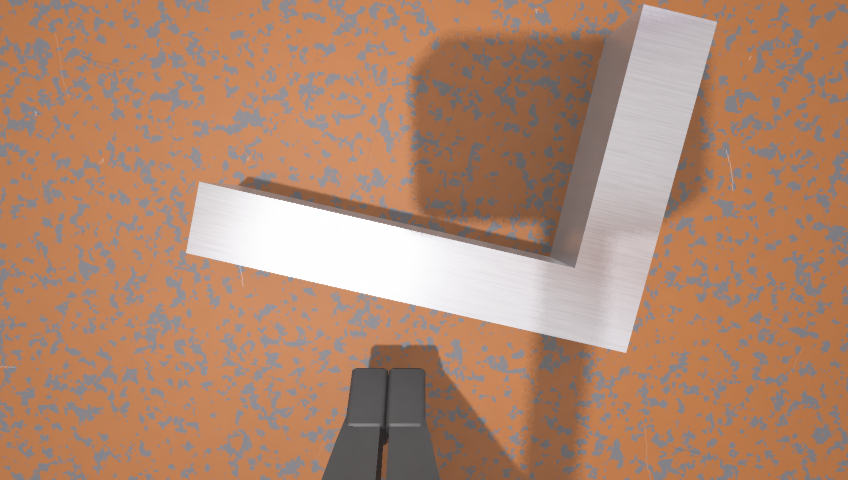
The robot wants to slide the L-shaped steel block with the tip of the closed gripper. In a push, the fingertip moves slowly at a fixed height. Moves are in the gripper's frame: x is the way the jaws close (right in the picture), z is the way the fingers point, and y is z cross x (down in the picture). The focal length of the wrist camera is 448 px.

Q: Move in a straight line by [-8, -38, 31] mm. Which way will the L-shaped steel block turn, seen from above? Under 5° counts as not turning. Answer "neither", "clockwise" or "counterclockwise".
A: clockwise
